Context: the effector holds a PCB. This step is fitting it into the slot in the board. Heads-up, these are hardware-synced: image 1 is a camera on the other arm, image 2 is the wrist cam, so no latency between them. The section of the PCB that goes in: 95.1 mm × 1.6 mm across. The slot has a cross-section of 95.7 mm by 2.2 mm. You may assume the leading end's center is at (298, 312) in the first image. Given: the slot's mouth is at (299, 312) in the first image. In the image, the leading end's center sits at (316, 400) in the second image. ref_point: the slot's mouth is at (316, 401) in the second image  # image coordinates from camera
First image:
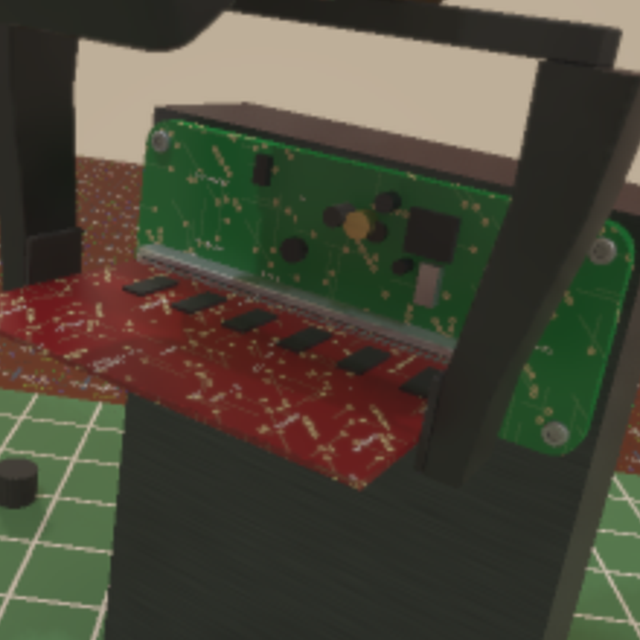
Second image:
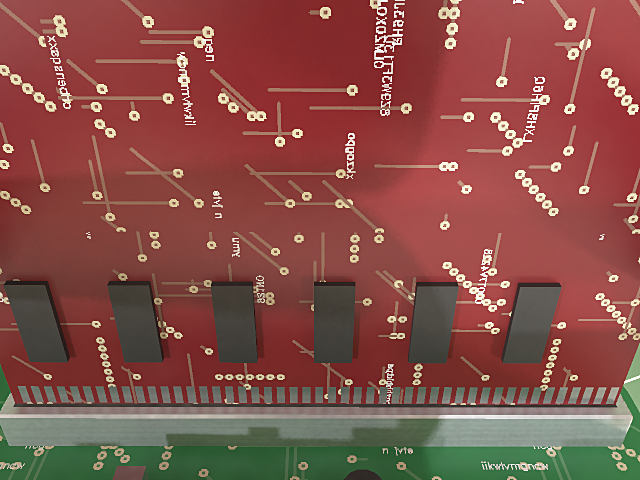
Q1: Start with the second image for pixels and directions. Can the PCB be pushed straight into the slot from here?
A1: Yes. It's lined up and straight, so guide it straight in.

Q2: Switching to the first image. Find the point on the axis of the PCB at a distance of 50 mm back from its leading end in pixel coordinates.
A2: (163, 369)

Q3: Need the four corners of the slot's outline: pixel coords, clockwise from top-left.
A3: (147, 257), (488, 370), (486, 379), (147, 265)

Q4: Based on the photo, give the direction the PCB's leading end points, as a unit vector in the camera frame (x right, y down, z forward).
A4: [0.54, -0.19, 0.82]

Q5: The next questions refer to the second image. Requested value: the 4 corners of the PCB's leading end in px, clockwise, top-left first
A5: (34, 396), (596, 397), (600, 405), (30, 404)

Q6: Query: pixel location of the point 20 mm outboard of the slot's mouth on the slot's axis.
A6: (316, 303)

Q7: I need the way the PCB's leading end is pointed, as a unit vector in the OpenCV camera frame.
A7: [-0.01, 0.84, 0.54]

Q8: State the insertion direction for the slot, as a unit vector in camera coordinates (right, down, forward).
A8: [0.00, 0.84, 0.54]

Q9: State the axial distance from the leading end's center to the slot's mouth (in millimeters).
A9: 0.2 mm

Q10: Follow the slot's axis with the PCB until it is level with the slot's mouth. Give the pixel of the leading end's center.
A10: (316, 401)

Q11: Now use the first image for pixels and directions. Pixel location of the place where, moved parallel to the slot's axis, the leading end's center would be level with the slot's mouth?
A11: (299, 312)
